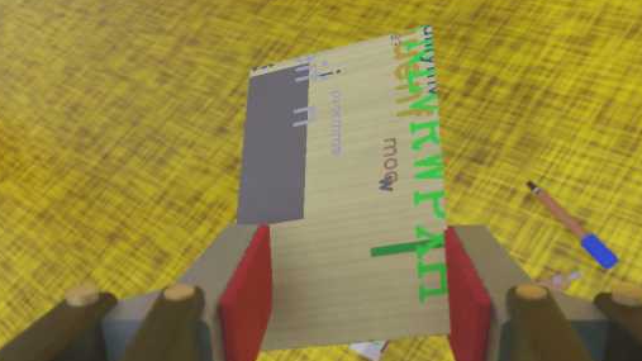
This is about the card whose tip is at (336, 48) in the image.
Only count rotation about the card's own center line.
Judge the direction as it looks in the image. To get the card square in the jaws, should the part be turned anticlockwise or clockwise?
Clockwise

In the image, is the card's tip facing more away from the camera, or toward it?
Away
